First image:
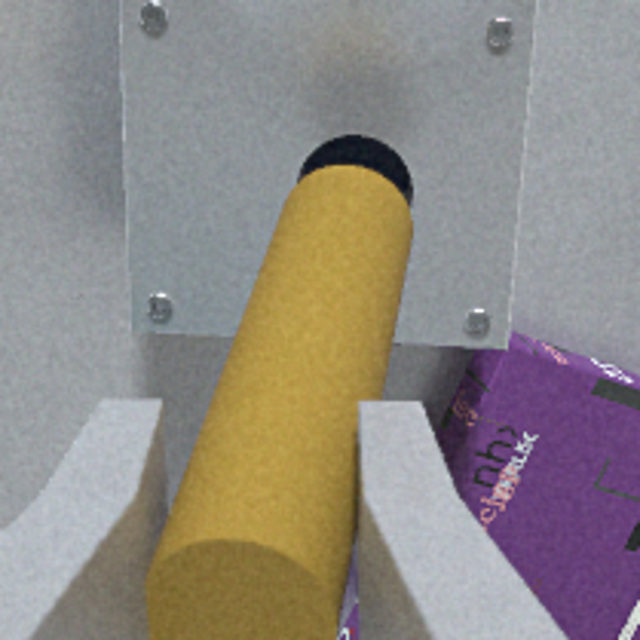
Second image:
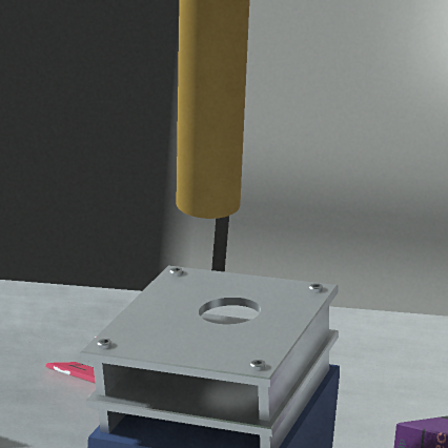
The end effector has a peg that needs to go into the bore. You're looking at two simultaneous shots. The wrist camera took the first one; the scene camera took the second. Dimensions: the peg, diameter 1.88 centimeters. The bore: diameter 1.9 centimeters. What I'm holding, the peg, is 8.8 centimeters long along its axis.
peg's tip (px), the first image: (346, 228)
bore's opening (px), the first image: (354, 192)
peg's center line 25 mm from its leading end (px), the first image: (324, 309)
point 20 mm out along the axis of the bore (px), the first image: (349, 231)
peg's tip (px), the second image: (208, 203)
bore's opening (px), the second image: (229, 310)
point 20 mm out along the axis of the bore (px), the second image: (226, 249)
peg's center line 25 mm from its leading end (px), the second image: (210, 124)
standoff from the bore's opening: 34.1 mm
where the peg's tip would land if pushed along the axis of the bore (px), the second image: (214, 308)
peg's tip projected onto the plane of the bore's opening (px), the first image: (355, 161)
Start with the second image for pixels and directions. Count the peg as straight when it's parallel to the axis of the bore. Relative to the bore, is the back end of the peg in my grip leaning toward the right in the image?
Yes
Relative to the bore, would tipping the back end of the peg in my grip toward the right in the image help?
No
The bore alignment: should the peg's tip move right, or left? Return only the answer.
right
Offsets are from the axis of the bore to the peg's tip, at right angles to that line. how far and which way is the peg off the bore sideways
4.7 mm left
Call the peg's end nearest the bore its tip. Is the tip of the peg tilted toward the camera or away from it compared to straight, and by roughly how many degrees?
Away from the camera, 6°
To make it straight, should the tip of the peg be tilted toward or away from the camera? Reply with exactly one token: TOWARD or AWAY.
TOWARD
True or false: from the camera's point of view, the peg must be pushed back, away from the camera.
False
